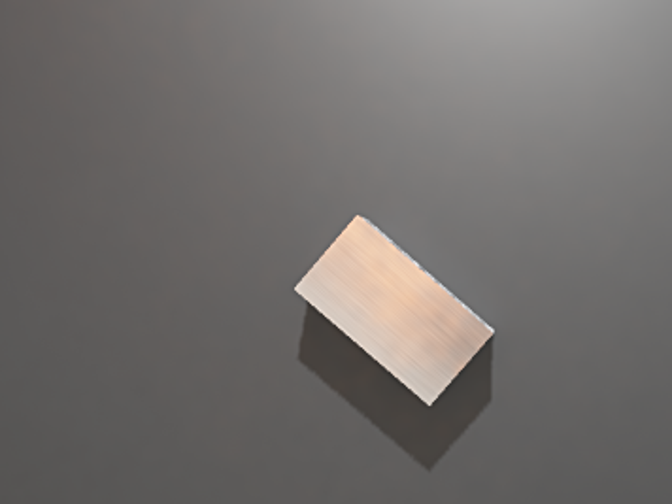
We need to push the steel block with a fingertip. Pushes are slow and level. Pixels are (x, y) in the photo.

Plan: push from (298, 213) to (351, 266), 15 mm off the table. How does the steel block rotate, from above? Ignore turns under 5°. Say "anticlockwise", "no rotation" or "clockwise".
no rotation
